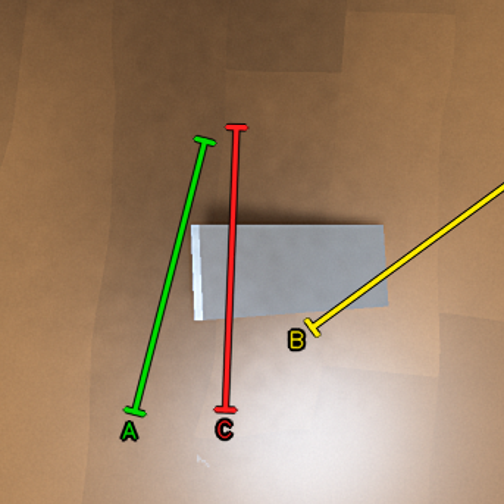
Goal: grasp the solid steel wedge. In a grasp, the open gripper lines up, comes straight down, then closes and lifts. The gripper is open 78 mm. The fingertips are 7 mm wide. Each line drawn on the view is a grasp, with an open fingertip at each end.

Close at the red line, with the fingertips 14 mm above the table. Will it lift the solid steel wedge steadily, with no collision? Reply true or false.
true
